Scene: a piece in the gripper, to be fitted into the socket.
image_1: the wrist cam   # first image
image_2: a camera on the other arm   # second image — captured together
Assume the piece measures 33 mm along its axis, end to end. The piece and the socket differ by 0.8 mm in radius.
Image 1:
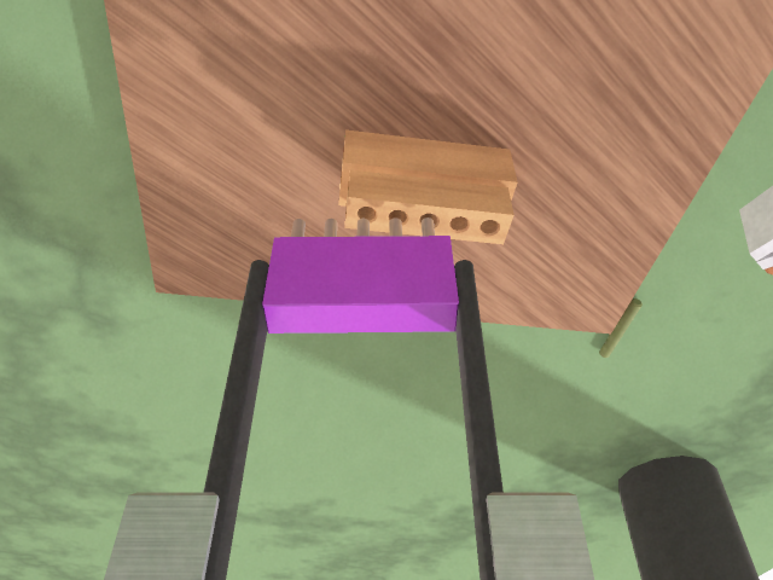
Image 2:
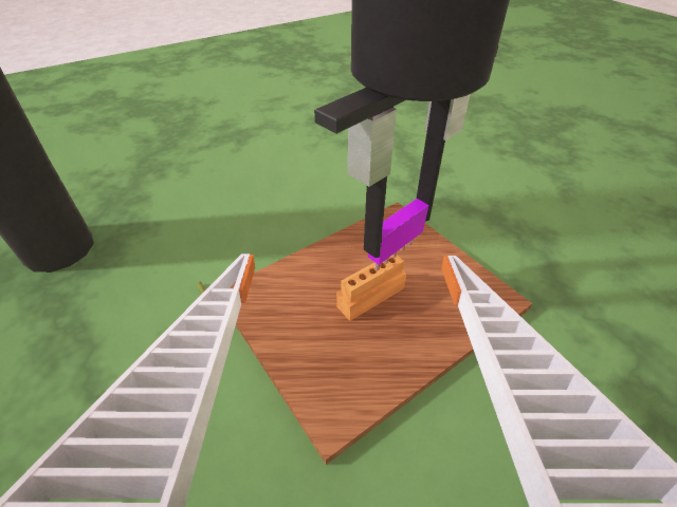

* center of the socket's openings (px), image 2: (373, 270)
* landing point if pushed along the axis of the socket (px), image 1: (363, 214)
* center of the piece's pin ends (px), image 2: (394, 255)
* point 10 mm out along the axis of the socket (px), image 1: (430, 248)
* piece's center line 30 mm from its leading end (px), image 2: (399, 220)

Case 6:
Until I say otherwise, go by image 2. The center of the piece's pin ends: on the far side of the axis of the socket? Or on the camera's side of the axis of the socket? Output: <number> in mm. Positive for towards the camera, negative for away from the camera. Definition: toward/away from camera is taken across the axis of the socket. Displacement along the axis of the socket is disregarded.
-11.6
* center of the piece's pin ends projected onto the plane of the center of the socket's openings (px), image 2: (393, 259)
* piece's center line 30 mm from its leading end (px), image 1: (361, 309)

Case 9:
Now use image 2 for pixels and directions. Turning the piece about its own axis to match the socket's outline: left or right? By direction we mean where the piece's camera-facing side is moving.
left

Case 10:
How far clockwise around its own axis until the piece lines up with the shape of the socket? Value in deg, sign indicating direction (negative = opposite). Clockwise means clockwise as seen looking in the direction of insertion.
8
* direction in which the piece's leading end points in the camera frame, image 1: [-0.01, -0.70, 0.71]
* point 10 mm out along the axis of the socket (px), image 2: (374, 259)
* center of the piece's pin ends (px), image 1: (363, 223)

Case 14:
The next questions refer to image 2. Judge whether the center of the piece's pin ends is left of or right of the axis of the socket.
right

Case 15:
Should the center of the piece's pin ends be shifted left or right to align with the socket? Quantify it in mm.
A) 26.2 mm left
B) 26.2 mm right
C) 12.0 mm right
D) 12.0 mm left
D

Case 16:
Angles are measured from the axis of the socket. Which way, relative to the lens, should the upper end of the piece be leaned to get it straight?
Away from the lens

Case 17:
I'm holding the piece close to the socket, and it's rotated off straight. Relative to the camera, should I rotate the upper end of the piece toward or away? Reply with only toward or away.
away
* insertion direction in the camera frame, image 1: [0.00, -0.72, 0.69]
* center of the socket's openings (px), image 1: (428, 221)
